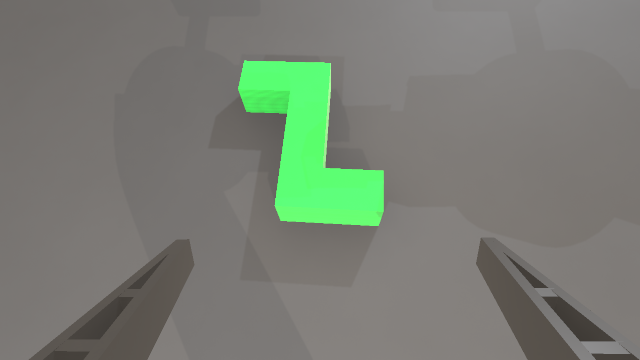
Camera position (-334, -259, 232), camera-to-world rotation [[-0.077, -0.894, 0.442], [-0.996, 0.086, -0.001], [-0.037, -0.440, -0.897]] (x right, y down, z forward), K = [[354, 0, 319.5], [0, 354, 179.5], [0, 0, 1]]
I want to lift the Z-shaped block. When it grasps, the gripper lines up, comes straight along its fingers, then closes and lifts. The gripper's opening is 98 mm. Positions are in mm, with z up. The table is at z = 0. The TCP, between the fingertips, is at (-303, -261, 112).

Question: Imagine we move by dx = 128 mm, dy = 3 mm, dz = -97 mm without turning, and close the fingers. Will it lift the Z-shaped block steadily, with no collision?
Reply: Yes
